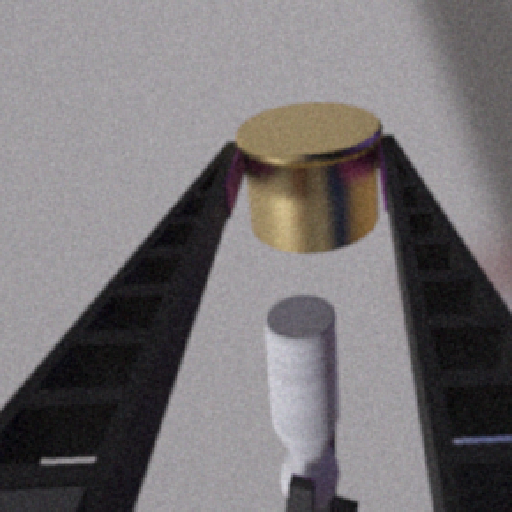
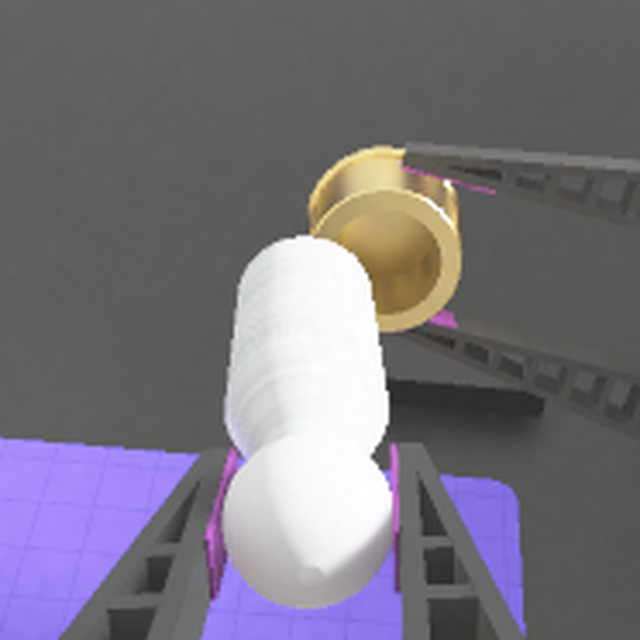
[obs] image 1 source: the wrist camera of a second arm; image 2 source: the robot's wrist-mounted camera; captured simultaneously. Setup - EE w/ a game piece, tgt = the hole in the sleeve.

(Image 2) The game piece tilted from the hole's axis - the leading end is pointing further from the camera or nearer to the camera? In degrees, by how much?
0 degrees
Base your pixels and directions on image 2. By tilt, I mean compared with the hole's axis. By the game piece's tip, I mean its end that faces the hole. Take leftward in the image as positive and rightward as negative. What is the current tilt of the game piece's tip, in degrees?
3°
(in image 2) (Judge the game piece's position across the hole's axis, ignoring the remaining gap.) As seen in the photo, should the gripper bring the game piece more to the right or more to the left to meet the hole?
It should bring it more to the right.
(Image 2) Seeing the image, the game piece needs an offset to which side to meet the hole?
The right
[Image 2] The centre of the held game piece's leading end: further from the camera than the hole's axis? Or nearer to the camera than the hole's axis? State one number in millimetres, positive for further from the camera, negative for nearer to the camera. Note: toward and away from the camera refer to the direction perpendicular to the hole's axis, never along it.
-10.2
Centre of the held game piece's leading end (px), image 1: [300, 315]
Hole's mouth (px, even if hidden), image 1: [315, 217]
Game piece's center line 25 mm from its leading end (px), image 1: [304, 386]
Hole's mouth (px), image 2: [386, 263]
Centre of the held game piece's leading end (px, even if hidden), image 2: [305, 298]
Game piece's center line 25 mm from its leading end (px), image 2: [306, 373]
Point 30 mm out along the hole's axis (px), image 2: [388, 328]
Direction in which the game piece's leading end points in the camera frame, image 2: [-0.11, -0.47, 0.88]
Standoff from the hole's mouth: 41.6 mm
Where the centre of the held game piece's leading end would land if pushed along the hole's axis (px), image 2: [317, 210]
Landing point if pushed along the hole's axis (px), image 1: [290, 188]
